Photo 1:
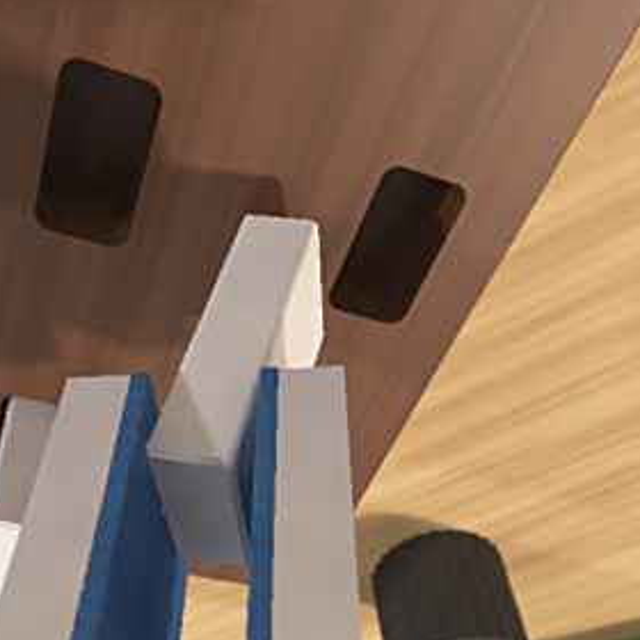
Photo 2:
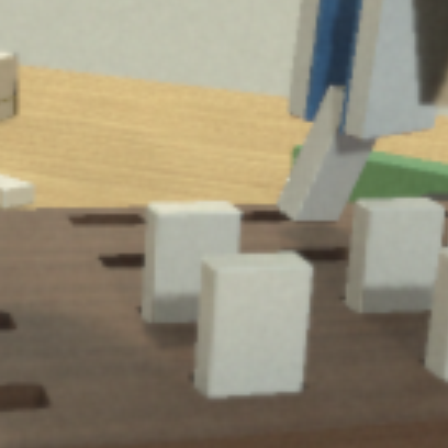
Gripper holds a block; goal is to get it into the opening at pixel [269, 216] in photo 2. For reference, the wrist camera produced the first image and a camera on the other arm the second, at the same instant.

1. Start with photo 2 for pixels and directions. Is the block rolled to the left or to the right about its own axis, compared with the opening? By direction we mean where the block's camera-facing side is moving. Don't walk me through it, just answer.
Right
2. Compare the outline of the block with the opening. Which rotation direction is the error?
Counterclockwise
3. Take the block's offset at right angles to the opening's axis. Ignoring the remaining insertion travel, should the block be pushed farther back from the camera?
Yes.
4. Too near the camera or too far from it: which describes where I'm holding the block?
Too near the camera.
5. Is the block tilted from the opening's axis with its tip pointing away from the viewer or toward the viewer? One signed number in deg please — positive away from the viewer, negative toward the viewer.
+7
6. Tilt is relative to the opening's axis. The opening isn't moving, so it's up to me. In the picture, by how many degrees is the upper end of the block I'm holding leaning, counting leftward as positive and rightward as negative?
-19°
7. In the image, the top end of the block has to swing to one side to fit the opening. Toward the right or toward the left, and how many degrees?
Toward the left, 19°
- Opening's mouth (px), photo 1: (394, 250)
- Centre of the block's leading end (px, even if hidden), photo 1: (286, 277)
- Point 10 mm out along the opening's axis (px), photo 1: (411, 304)
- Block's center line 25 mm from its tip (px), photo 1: (216, 470)
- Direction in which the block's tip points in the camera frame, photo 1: [0.24, -0.79, 0.56]
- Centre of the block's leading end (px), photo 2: (306, 214)
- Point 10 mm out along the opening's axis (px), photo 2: (272, 173)
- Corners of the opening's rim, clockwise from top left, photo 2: (228, 212), (295, 210), (310, 220), (241, 222)
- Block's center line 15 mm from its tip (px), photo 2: (334, 155)
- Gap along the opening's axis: 3.1 mm
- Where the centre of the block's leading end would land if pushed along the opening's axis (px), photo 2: (304, 228)
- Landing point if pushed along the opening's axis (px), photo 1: (284, 261)
